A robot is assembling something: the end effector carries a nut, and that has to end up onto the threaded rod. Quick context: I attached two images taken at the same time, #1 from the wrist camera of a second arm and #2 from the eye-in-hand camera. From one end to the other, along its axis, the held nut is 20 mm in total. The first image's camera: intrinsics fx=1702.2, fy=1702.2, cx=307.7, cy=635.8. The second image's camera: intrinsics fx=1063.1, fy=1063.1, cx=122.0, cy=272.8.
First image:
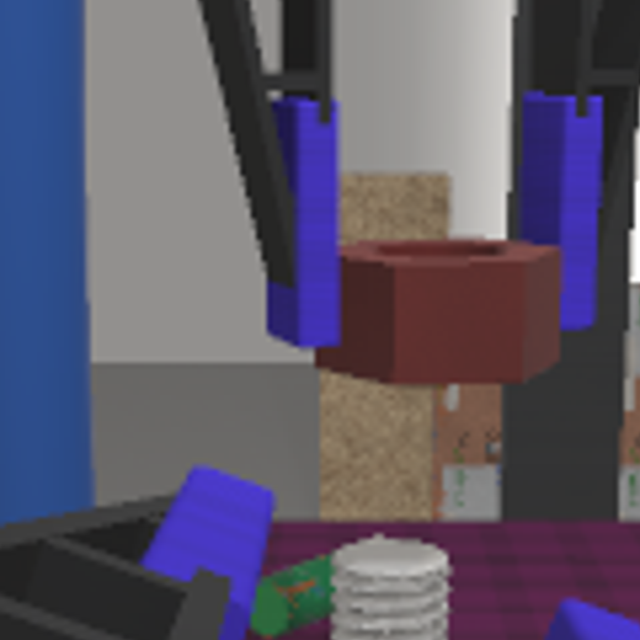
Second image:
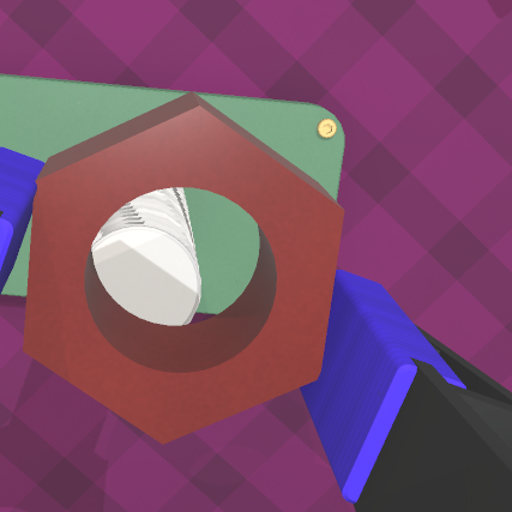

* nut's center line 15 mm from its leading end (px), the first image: [439, 281]
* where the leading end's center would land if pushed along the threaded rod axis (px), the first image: [433, 579]
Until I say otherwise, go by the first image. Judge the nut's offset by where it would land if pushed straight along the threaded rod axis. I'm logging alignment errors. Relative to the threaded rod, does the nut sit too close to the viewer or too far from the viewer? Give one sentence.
It sits too close to the viewer.
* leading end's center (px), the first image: [437, 365]
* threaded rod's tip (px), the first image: [390, 554]
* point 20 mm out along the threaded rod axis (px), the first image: [390, 455]
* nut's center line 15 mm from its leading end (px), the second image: [179, 271]
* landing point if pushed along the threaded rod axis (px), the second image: [168, 195]
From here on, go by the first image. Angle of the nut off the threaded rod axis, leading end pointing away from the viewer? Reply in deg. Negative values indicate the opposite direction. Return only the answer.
0
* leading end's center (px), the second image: [175, 245]
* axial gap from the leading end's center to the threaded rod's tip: 40.1 mm
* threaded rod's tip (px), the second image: [138, 287]
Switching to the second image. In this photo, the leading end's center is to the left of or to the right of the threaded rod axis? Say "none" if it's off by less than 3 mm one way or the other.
right
